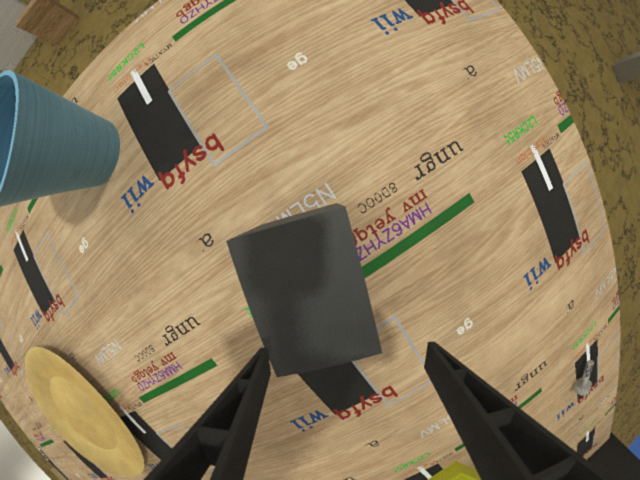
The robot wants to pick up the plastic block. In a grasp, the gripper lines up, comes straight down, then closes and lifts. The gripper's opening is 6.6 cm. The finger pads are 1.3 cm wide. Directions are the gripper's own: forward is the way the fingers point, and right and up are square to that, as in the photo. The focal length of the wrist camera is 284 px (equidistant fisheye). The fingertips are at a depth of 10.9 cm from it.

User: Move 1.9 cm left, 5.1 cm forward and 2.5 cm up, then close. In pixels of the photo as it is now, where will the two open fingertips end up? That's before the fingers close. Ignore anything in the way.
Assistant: [249, 272] and [367, 271]

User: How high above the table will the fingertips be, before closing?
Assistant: 3.9 cm

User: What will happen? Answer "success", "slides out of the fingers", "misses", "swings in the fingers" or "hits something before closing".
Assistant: success

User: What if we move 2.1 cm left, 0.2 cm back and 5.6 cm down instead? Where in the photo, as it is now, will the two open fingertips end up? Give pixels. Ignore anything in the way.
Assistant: [240, 445] and [369, 448]

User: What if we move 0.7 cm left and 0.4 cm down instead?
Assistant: [254, 367] and [409, 364]

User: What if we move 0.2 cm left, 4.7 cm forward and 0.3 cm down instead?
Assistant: [279, 321] and [395, 318]

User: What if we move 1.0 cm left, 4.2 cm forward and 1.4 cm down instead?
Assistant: [266, 341] and [382, 339]
